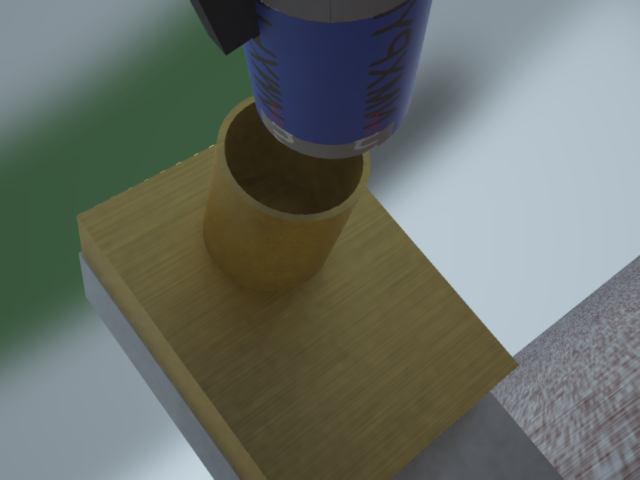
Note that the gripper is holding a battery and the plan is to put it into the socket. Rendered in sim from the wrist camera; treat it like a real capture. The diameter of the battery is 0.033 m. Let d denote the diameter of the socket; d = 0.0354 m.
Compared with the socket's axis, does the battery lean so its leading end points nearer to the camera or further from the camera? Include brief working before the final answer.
If it were straight, the battery would be seen about 42° from end-on
It's seen about 30° from end-on
Its back end leans 42 - 30 = 12° nearer to the camera, so its leading end points further from the camera
So: further
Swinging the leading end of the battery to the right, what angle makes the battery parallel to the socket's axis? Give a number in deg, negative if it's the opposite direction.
-10
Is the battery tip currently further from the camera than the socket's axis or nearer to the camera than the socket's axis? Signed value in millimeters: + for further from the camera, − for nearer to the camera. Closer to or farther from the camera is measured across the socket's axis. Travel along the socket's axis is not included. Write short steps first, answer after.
Leading end at [332, 87], socket at [295, 152]
Gap along the axis ≈ 31.7 mm
Pushed straight in, it lands at [302, 168]
Its miss has a component of 12.6 px nearer to the camera
Scale that way ≈ 3.3 px/mm
Offset = 12.6 / 3.3 = 3.8 mm
So: -3.8
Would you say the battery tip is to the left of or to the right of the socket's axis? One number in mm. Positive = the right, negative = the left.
3.0
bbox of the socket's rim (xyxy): [224, 96, 363, 214]
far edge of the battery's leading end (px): [352, 22]
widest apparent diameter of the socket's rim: 142 px
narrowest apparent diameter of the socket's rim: 115 px
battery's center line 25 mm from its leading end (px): [332, 14]
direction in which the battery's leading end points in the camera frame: [0.01, 0.31, 0.95]
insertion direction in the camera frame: [-0.22, 0.45, 0.87]
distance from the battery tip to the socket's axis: 4.8 mm
